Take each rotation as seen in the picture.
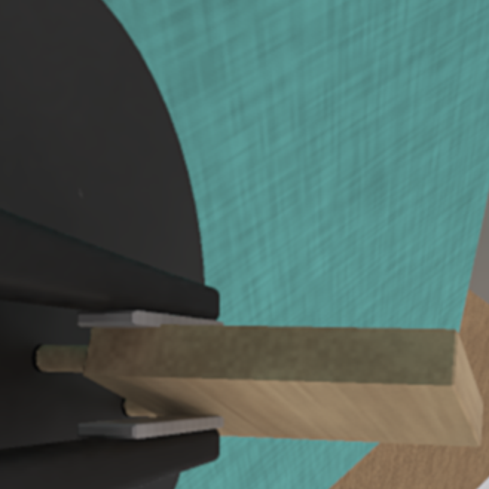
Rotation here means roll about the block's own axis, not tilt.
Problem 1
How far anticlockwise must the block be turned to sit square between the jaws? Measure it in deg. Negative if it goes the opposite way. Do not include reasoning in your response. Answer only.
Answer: 17
